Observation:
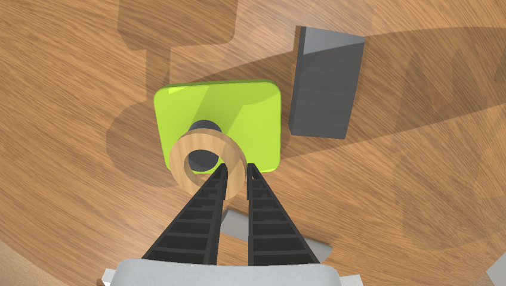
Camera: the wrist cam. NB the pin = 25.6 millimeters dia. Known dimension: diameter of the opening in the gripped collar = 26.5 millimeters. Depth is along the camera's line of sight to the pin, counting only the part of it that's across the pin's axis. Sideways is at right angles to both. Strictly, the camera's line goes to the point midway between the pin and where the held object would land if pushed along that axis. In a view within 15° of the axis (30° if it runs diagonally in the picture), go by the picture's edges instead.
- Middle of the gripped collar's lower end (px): (209, 163)
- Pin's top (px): (198, 154)
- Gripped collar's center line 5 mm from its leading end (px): (206, 168)
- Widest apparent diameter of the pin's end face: 41 px
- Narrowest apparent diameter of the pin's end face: 35 px
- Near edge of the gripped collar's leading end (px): (219, 131)
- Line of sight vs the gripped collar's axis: 38°
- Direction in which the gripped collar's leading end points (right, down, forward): [0.18, -0.46, 0.87]
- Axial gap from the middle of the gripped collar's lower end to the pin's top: 1.05 cm
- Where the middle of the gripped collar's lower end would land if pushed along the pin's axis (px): (211, 155)
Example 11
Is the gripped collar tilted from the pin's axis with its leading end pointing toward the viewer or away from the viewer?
Toward
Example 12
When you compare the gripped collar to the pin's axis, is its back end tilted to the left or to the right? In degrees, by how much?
Left, 9°
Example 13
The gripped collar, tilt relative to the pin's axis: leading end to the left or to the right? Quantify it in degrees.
Right, 9°
